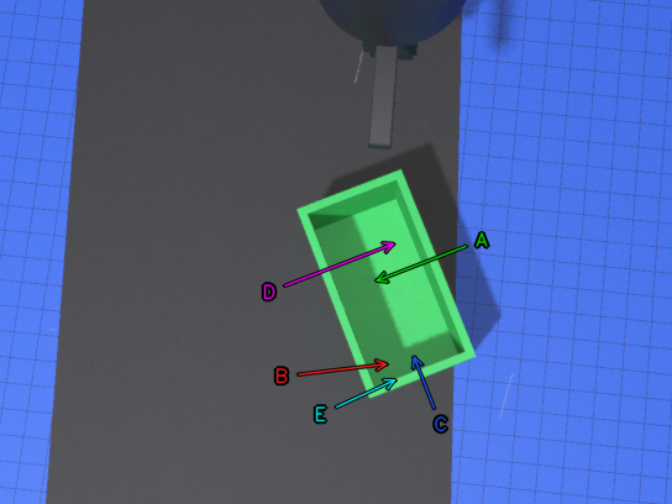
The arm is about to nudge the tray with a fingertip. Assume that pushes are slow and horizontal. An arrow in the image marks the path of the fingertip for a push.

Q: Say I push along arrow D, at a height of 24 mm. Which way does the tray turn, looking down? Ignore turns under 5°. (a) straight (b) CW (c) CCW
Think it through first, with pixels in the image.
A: The push goes from (284, 285) to (393, 243).
In the image, it goes mostly right.
The center of mass is at (385, 288).
The push's line passes above the center of mass.
Pushing right, above the center of mass, turns it clockwise.
Answer: b
